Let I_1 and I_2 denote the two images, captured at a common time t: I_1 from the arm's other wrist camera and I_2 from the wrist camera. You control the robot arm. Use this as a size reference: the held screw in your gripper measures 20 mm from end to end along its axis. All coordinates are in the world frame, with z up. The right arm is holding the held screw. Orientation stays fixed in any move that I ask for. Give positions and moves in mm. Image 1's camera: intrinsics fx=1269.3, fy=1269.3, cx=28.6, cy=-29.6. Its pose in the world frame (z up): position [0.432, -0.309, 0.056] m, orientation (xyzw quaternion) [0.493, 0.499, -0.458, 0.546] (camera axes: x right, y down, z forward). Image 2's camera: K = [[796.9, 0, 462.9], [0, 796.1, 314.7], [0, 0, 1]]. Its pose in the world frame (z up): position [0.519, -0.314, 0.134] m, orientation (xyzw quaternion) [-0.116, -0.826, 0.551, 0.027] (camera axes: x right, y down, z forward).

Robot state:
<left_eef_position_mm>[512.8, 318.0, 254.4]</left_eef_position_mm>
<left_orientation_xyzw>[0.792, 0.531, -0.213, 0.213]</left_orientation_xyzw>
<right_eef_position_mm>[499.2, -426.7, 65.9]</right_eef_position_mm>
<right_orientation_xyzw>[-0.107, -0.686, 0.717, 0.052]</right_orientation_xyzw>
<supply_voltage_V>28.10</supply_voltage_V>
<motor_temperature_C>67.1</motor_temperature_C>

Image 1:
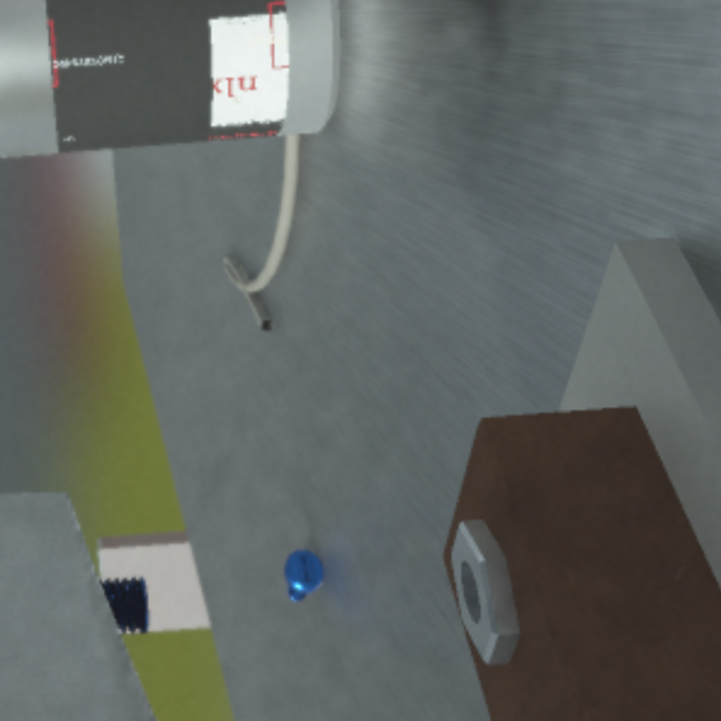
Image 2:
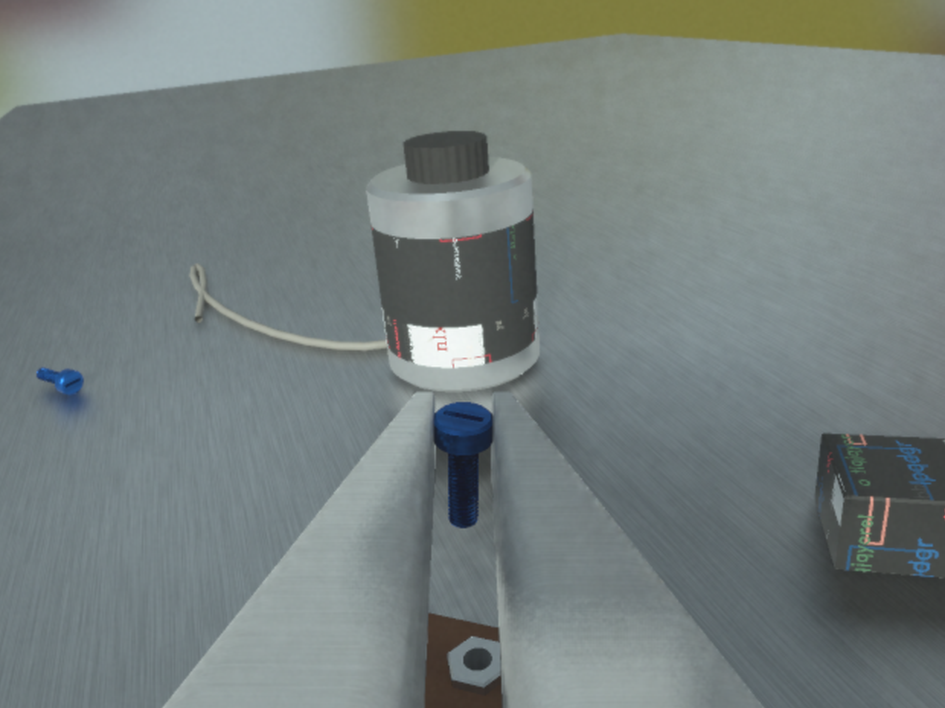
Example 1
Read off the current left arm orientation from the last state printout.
[0.792, 0.531, -0.213, 0.213]
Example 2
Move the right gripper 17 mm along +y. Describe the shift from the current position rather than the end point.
[0.0, 17.0, 0.0]
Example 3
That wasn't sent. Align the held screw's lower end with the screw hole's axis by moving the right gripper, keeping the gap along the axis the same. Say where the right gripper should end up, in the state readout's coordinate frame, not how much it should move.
[499.4, -425.4, 65.9]
